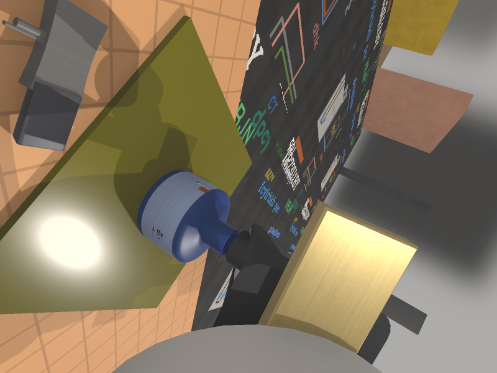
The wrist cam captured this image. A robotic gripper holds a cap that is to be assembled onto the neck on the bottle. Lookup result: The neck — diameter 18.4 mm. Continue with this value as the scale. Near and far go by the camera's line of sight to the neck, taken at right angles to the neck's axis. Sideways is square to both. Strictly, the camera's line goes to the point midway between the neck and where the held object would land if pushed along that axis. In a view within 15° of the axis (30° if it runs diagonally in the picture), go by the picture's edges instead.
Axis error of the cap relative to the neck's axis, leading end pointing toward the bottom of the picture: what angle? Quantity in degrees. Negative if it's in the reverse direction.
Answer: -1

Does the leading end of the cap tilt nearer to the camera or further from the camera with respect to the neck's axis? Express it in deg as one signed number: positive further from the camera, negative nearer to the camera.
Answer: 2
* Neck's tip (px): (230,242)
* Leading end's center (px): (237,245)
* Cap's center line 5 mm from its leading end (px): (243,250)
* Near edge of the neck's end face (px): (226,240)
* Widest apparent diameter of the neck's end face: 29 px
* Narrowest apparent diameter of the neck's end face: 9 px
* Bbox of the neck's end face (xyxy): [221, 230, 238, 255]
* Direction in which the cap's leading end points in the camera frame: [-0.81, -0.44, 0.39]
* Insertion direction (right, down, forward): [-0.83, -0.44, 0.35]
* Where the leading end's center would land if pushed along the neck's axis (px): (231,242)
